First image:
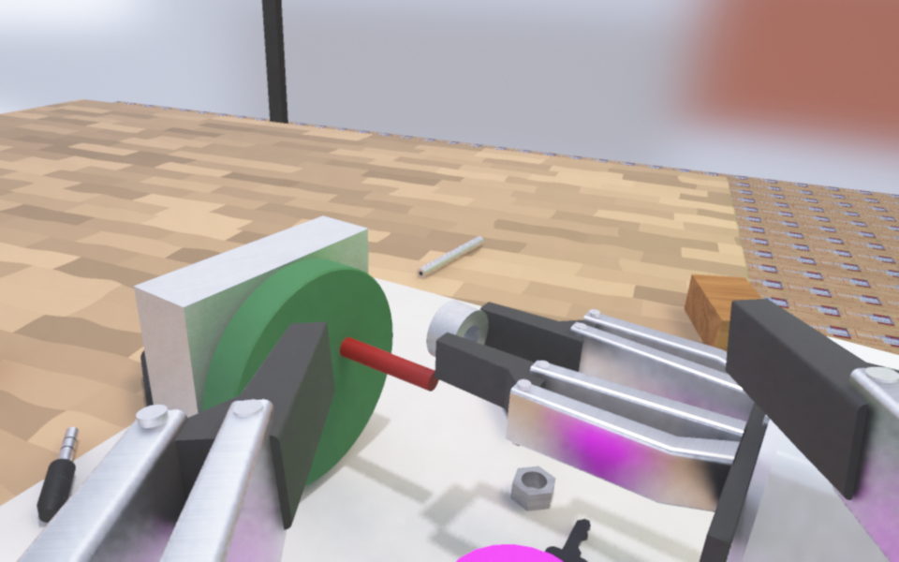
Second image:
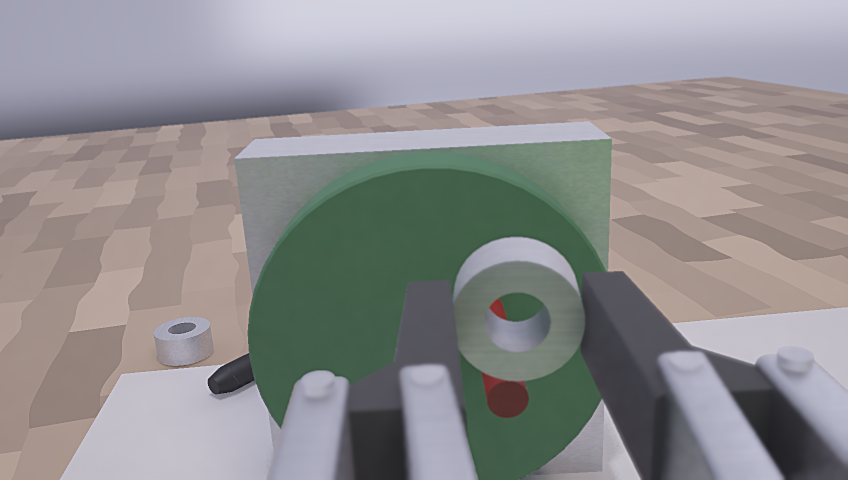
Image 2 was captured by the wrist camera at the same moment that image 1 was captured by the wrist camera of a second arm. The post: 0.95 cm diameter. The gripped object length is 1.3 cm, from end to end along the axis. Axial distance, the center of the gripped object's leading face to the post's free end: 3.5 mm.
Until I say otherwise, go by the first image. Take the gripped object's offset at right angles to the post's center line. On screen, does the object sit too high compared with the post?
Yes
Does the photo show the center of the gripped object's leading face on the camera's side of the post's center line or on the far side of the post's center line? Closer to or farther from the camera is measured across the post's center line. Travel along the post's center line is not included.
Camera's side
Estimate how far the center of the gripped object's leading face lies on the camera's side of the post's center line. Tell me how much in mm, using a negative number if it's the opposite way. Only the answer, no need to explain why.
+14.2
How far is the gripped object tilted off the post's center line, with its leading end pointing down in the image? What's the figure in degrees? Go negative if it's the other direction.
-4
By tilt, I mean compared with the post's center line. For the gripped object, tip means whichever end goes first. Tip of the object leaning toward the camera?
No
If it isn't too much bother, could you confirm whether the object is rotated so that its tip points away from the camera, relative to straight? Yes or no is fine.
Yes
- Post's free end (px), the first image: (433, 381)
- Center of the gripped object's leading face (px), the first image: (445, 328)
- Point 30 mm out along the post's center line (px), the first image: (493, 405)
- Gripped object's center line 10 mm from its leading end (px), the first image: (464, 336)
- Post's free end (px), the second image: (507, 399)
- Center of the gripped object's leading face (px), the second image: (515, 294)
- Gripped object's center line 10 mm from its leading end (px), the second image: (517, 315)
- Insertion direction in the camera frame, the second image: [-0.02, -0.32, 0.95]
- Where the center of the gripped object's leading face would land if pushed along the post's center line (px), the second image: (513, 288)
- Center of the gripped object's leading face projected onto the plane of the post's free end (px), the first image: (438, 325)
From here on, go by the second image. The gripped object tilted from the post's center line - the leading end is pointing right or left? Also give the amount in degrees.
6° right
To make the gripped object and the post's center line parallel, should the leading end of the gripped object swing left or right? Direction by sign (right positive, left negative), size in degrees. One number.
-6
